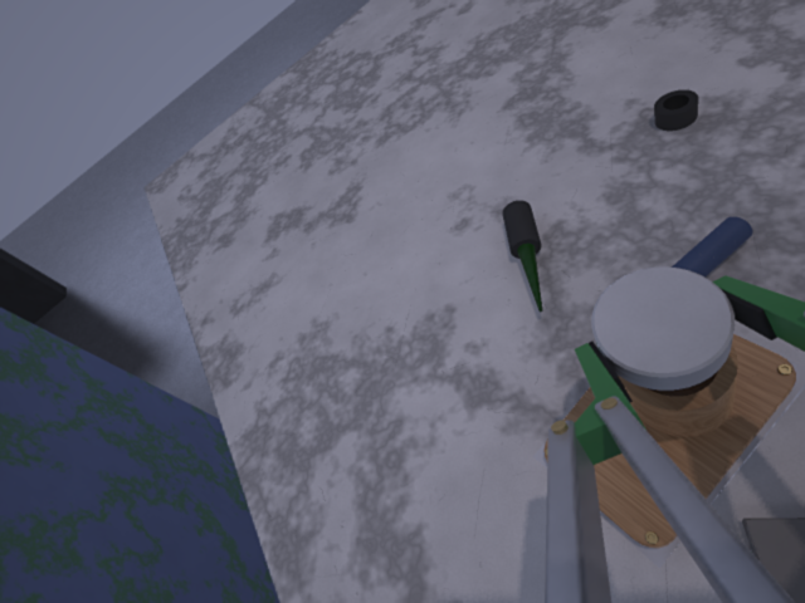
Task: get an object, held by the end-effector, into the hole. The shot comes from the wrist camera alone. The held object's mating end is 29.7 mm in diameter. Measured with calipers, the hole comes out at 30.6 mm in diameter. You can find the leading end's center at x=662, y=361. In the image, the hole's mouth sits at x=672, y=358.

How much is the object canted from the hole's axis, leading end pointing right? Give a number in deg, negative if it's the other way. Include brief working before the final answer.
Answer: Leading end at x=662, y=361
30 mm back along its center line: x=658, y=326
If it were straight, that would be at x=655, y=328
The difference has a component of 4.1 px right
At about 3.31 px/mm, that's 4.1 / 3.31 = 1.2 mm
Its tail end leans asin(1.2 / 30) = 2° that way, so its leading end points left
Final answer: -2

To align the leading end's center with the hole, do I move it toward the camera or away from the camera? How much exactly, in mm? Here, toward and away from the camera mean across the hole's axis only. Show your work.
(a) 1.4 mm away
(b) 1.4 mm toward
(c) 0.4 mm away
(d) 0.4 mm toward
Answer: Leading end at x=662, y=361, hole at x=672, y=358
Gap along the axis ≈ 2.1 mm
Pushed straight in, it lands at x=663, y=363
Its miss has a component of 3.3 px toward the camera
Scale that way ≈ 2.4 px/mm
Offset = 3.3 / 2.4 = 1.4 mm
Final answer: a

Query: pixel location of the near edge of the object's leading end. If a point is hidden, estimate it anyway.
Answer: x=668, y=390

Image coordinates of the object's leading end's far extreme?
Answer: x=657, y=333

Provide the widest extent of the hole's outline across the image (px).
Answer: 91

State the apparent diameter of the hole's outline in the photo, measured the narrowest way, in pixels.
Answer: 72

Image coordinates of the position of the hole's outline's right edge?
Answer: x=718, y=354

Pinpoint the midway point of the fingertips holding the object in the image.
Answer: x=652, y=325

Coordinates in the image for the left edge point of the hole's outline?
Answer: x=629, y=363

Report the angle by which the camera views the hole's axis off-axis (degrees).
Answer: 22

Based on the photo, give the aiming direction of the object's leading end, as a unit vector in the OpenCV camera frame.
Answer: [0.46, 0.49, 0.74]

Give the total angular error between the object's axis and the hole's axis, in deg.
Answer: 2
